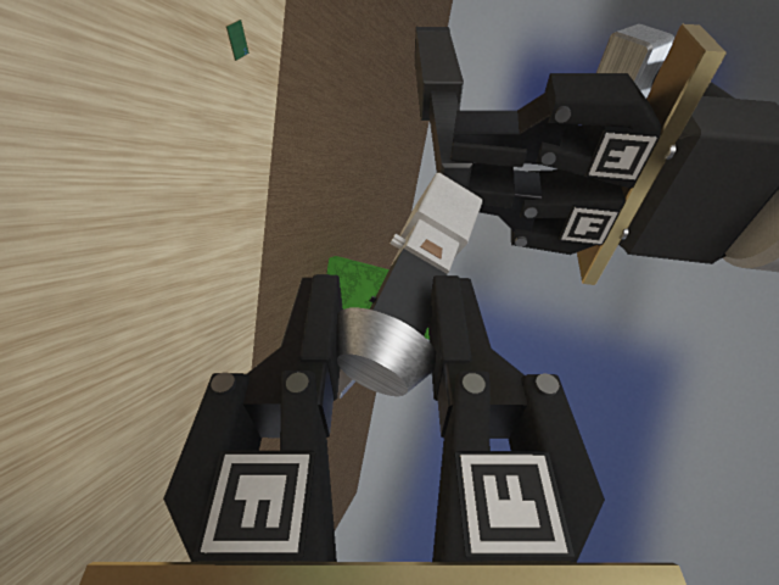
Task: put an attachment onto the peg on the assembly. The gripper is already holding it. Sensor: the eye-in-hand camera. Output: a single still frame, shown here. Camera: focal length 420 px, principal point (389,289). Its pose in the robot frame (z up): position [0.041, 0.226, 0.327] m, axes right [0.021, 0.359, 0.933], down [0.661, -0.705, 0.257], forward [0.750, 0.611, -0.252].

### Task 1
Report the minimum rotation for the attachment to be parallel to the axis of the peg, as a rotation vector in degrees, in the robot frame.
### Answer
[-20, 0, 0]

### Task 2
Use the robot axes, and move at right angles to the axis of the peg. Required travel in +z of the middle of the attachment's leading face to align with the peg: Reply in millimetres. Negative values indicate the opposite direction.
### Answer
4

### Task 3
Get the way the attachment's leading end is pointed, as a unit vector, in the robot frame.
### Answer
[0.00, 1.00, -0.02]

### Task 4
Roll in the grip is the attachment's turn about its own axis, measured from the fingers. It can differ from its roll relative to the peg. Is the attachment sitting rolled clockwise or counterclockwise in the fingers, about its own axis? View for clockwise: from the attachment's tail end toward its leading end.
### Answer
clockwise

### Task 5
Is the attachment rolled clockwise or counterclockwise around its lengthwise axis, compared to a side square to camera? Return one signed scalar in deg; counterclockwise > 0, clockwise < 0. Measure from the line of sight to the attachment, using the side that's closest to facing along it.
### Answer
-10

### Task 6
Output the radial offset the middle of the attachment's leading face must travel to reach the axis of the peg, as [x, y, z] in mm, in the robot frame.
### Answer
[-0.2, 1.5, 3.9]

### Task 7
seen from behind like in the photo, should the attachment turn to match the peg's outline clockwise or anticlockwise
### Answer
anticlockwise

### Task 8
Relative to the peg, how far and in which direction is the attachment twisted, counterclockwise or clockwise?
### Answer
It's twisted 23° clockwise.

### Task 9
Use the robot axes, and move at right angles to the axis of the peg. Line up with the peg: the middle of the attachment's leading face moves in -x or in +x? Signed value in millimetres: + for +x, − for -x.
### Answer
0
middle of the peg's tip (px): (455,178)
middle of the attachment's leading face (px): (447,203)
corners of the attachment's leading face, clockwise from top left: (437,171), (483,199), (456,232), (414,207)
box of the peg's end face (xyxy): [441, 167, 469, 188]
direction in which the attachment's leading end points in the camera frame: [0.34, -0.71, 0.61]
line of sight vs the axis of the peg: 35°
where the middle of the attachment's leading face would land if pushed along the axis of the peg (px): (443,178)
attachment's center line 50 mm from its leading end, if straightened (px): (465,321)
